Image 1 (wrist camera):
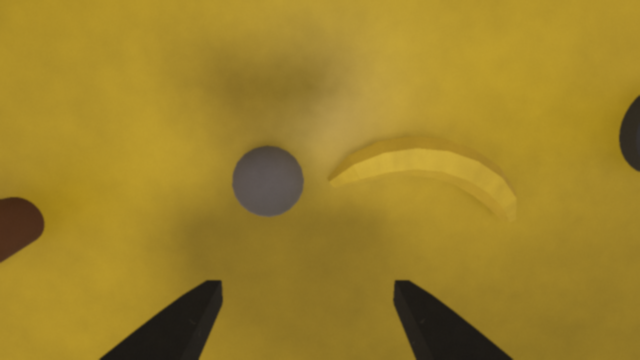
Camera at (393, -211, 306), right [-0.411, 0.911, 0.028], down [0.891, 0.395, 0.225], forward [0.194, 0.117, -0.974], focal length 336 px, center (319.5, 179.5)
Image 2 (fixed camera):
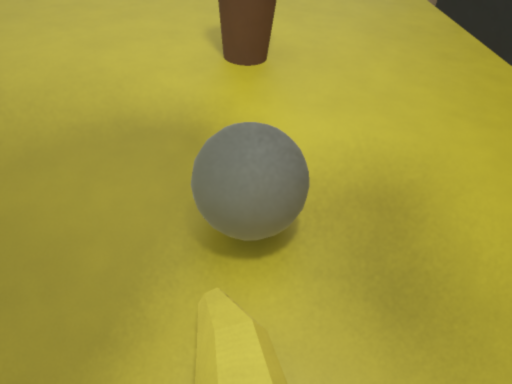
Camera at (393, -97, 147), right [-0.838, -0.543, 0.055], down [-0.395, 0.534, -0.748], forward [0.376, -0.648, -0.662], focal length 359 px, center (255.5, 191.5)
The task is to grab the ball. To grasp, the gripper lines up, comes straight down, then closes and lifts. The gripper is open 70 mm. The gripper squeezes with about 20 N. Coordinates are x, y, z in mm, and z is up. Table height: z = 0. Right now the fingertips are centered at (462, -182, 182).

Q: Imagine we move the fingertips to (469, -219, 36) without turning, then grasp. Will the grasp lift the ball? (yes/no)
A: yes

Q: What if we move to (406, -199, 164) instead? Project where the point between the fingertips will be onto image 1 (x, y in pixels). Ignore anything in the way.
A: (325, 143)
